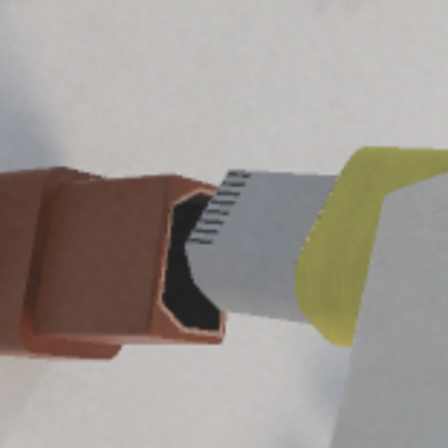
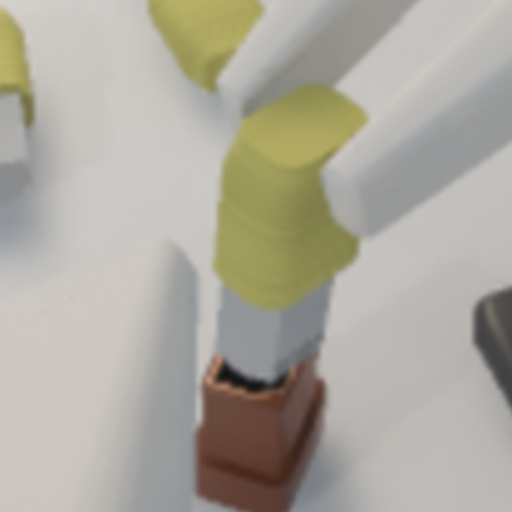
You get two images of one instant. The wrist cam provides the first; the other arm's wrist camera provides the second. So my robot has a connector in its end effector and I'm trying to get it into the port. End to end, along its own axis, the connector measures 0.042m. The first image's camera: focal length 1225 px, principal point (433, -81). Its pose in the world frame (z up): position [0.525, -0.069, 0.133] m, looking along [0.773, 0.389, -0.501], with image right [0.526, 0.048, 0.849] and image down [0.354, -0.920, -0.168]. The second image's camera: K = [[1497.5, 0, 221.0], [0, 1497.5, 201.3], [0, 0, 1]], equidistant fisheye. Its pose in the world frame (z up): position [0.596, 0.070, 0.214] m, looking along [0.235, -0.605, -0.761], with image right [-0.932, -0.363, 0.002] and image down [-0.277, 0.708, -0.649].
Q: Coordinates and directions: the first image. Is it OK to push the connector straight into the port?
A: No. Swing the connector's tail end 6° up in the image and 3° farther from the camera, pivoting on its tip. Turn it 26° counterclockwise, as seen from its tail end. Shift the connector 3.1 mm down in the image and 2.1 mm farther from the camera. Then guide it straight in.
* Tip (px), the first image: (228, 231)
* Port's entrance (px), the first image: (197, 259)
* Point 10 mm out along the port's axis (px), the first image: (263, 257)
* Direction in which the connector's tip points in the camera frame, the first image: [-0.82, 0.07, 0.56]
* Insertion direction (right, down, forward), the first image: [-0.85, 0.17, 0.50]
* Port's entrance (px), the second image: (262, 351)
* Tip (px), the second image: (273, 345)
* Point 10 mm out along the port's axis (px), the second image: (263, 312)
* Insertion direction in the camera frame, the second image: [0.00, 0.65, 0.76]
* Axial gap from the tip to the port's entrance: 6.5 mm
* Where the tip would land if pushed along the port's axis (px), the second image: (272, 370)
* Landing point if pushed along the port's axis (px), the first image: (185, 233)
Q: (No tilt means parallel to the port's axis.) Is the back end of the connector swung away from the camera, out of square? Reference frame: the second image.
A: Yes
